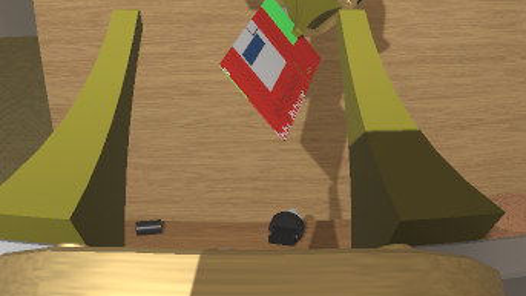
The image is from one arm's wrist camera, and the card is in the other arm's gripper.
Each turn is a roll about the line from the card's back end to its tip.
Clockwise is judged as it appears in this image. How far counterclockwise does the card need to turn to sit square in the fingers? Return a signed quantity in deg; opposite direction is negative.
8
